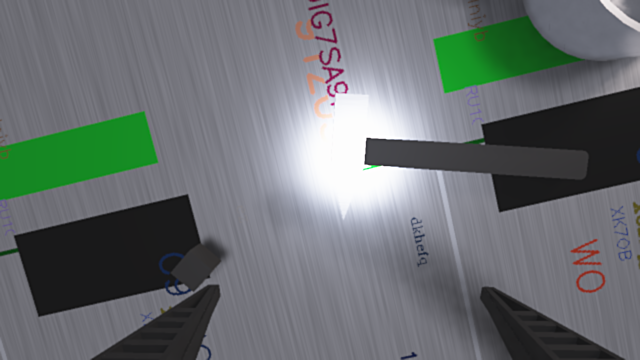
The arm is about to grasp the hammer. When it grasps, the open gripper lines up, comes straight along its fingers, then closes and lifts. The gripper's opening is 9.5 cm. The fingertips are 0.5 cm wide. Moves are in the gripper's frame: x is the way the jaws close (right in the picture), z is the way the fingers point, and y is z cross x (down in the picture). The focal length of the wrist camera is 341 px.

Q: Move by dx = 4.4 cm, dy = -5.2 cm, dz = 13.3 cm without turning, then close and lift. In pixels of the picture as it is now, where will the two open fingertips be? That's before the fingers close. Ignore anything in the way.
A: (333, 102) and (474, 101)

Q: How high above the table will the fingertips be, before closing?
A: 1.0 cm

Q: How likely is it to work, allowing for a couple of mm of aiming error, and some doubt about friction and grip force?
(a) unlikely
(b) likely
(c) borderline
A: a
